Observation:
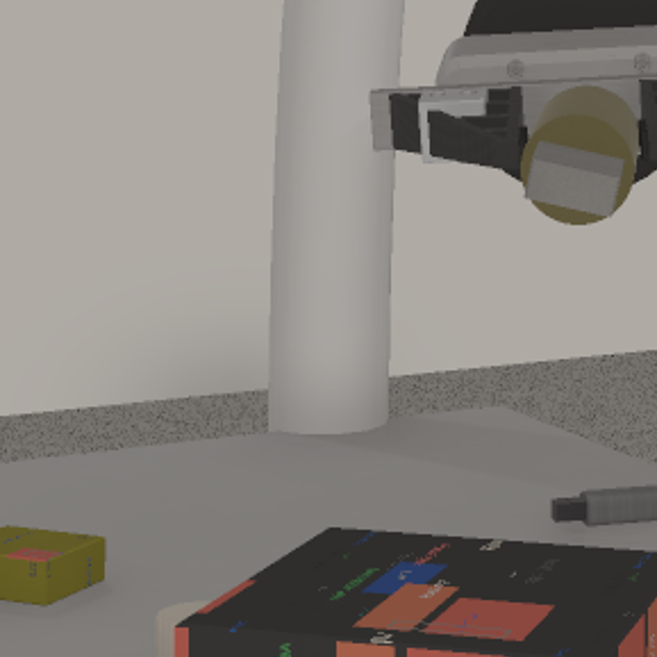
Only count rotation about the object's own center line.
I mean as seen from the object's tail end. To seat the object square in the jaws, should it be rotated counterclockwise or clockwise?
clockwise

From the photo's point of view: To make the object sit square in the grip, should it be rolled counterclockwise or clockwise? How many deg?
counterclockwise, 15 degrees
